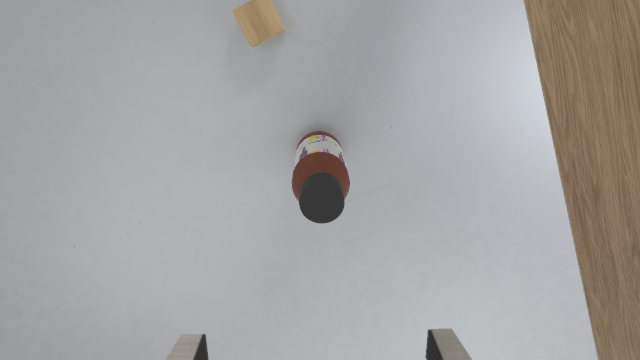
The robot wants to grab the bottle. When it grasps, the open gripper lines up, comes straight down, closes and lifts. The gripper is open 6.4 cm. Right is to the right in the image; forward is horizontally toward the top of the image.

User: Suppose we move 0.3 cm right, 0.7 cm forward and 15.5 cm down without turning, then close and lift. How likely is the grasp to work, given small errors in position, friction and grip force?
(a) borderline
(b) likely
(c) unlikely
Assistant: c

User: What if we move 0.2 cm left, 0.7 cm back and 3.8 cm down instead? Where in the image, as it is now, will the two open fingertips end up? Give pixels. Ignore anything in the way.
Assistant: (226, 294) and (393, 290)

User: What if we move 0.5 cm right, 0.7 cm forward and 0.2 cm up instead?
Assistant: (220, 333) and (447, 328)

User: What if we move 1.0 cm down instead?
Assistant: (215, 325) and (418, 321)

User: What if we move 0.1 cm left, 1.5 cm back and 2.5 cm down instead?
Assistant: (225, 333) and (403, 330)

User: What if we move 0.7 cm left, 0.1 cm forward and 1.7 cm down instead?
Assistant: (199, 309) and (393, 305)

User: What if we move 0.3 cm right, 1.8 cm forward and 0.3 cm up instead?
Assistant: (210, 300) and (446, 295)
